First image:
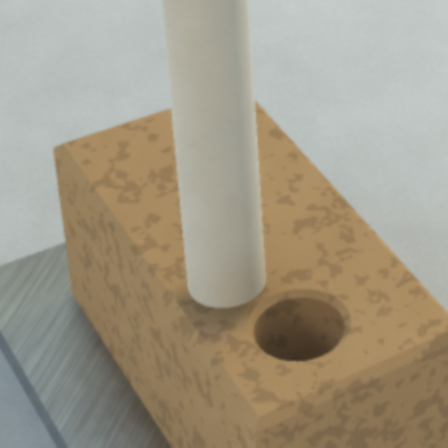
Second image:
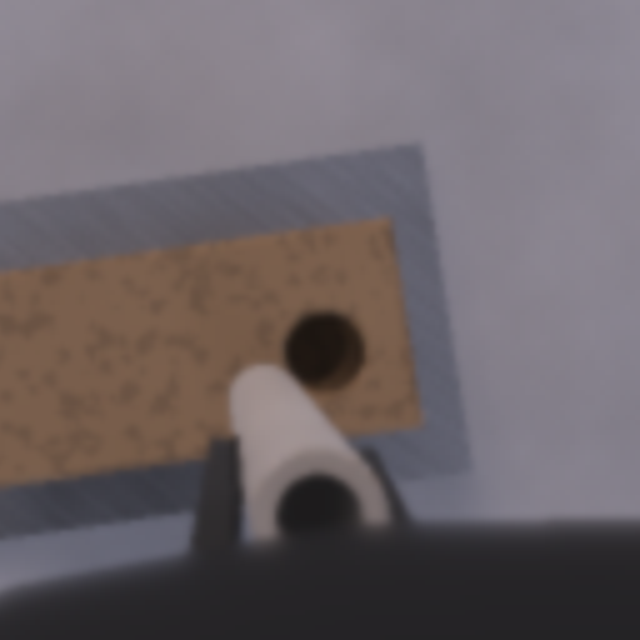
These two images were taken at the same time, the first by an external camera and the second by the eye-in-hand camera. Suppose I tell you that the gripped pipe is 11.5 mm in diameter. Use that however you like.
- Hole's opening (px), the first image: [299, 324]
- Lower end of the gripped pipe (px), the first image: [227, 282]
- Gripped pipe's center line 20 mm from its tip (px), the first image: [218, 174]
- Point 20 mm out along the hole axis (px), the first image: [295, 220]
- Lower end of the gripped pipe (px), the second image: [264, 400]
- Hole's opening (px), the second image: [325, 352]
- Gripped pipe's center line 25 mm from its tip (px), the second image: [271, 414]
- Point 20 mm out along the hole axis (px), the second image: [342, 359]
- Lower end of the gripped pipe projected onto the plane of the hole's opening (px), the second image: [263, 398]
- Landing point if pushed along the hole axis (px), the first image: [227, 294]
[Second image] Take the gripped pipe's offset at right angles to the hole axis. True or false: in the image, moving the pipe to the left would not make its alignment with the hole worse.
False
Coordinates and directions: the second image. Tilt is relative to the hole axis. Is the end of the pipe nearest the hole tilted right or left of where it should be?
right
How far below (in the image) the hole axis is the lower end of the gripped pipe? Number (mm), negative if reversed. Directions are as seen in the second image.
8
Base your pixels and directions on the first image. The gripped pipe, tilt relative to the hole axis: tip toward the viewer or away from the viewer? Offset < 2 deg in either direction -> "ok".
Toward
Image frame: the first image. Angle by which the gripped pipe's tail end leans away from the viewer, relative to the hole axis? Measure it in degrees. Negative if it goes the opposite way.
3
